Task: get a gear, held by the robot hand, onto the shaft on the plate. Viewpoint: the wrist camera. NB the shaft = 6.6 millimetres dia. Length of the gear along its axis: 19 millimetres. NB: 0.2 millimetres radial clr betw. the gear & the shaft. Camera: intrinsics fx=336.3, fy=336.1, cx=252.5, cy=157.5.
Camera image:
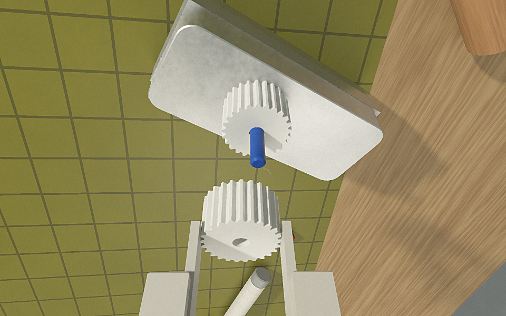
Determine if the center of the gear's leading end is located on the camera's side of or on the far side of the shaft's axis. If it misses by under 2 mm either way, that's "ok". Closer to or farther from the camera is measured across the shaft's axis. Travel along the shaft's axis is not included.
far side
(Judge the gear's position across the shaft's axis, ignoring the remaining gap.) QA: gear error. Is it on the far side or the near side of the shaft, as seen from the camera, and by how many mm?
Far side, 15.6 mm
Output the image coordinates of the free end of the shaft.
(258, 164)
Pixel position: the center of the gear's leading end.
(241, 203)
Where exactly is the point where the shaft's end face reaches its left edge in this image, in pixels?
(252, 164)
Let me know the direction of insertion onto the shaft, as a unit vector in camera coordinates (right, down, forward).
[-0.02, -0.71, 0.70]
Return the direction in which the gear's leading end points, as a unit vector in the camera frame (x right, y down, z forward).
[-0.02, -0.71, 0.70]
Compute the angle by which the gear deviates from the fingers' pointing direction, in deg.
0°
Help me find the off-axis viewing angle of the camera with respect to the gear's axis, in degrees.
53°
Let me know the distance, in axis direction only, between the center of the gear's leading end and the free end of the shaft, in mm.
8.6 mm
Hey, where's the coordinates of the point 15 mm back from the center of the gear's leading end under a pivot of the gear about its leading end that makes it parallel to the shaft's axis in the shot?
(241, 233)
